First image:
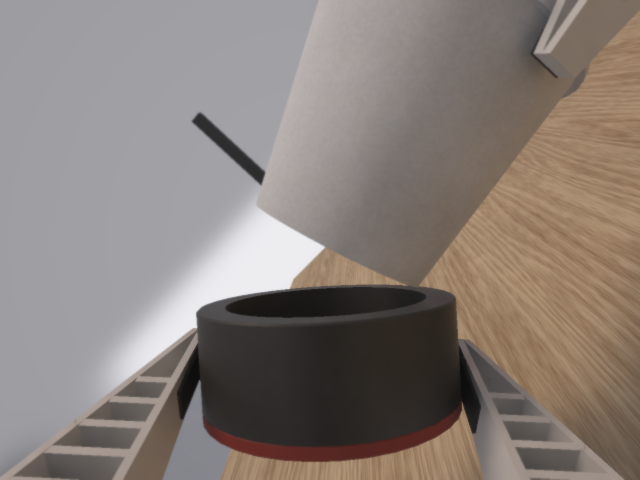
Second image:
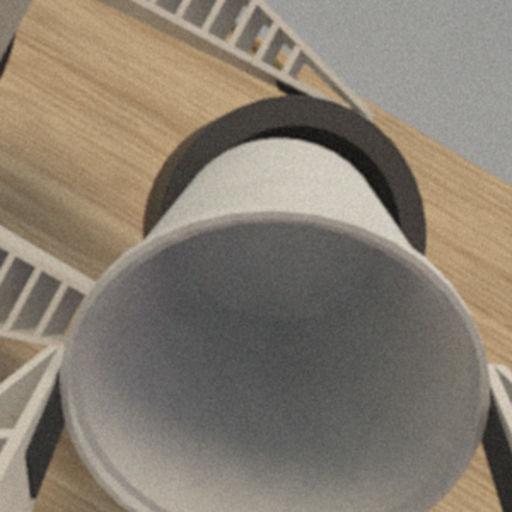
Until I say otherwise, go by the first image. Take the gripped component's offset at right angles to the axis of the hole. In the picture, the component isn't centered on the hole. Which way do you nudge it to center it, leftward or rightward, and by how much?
Leftward, 3.4 mm
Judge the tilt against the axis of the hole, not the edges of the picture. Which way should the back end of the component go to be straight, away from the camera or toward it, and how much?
Away from the camera, 4 degrees.
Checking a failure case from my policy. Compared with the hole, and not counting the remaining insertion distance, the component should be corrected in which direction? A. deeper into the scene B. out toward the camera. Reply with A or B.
A
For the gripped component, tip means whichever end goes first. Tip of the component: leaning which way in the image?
Left
